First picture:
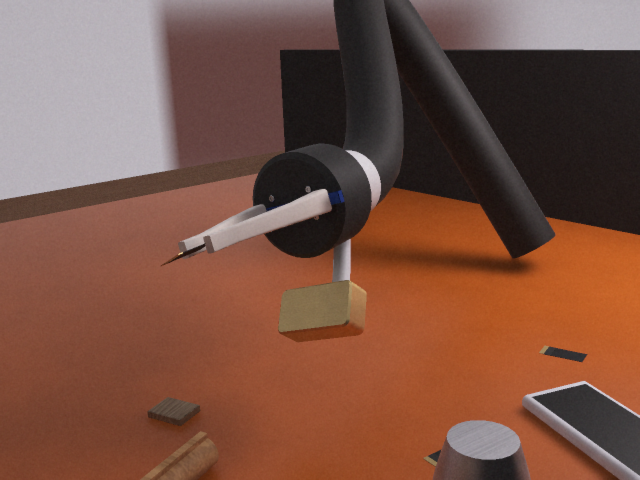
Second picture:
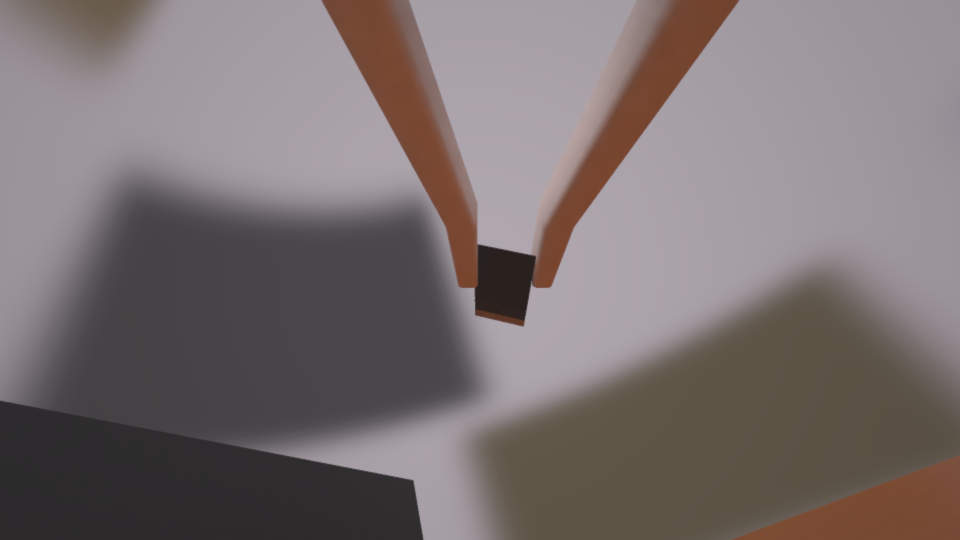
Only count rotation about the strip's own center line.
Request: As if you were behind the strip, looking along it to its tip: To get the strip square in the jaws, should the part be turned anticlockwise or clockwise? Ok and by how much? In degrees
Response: anticlockwise, 15°
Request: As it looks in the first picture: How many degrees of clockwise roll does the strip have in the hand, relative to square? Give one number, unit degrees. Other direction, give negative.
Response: -15
